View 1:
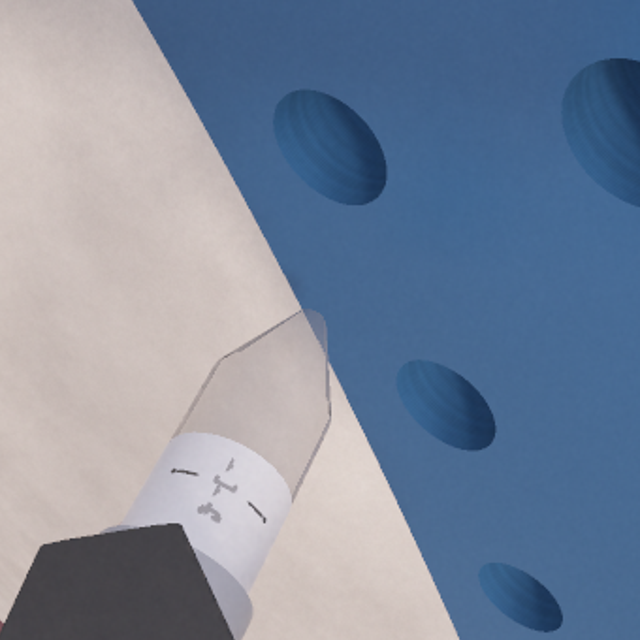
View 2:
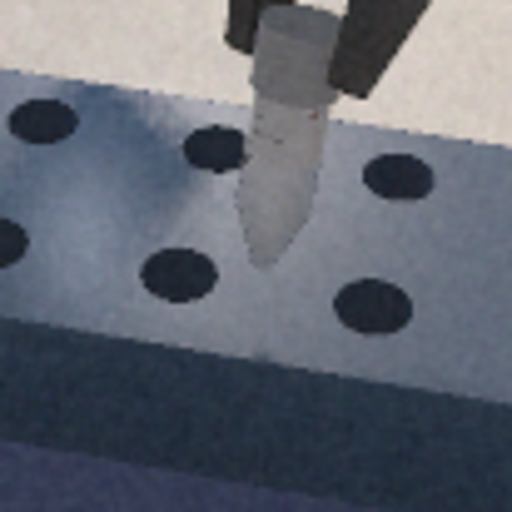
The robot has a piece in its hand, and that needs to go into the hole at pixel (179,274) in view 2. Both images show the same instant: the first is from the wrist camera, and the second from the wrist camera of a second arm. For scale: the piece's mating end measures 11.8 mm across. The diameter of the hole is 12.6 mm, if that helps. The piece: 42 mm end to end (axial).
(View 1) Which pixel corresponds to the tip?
(311,320)
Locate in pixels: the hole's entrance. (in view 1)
(328,148)
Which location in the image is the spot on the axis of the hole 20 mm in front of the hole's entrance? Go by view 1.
(190,277)
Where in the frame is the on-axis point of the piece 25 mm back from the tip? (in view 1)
(203,523)
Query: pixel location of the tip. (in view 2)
(262,265)
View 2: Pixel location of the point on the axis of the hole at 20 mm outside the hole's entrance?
(181,180)
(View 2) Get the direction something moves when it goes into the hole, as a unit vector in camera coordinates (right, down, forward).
[-0.03, 0.85, 0.53]
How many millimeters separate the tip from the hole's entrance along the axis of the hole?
8.3 mm
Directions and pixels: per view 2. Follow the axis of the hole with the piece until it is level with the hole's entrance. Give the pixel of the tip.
(260,304)
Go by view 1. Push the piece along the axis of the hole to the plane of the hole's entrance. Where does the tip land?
(359,269)
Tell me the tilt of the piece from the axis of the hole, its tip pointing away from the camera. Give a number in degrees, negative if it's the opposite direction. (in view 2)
-14
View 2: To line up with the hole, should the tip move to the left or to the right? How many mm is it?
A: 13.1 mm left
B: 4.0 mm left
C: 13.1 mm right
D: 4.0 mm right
A
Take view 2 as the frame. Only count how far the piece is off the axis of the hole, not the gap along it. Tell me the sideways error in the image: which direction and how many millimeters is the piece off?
Right, 13.1 mm
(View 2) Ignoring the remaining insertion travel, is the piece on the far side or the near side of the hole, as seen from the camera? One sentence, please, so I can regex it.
It is on the near side.
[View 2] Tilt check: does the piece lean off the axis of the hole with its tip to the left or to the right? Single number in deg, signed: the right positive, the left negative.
-7
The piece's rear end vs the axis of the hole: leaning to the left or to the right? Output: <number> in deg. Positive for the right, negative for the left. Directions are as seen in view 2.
7
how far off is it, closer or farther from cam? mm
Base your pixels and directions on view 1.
farther, 10.1 mm
